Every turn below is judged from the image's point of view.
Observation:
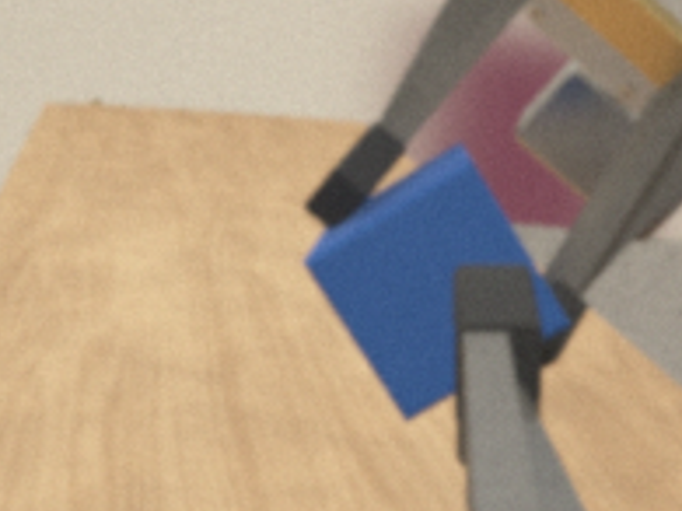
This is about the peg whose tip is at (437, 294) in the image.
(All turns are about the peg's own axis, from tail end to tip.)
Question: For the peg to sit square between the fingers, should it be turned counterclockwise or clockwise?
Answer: counterclockwise
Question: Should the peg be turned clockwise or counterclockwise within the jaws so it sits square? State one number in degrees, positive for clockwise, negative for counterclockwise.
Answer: -17.7
